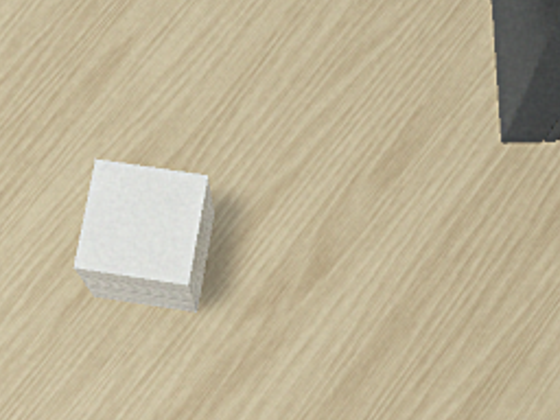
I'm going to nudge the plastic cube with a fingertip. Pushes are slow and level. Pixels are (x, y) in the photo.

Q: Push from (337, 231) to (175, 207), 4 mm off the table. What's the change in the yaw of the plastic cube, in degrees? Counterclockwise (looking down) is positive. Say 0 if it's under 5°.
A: 34
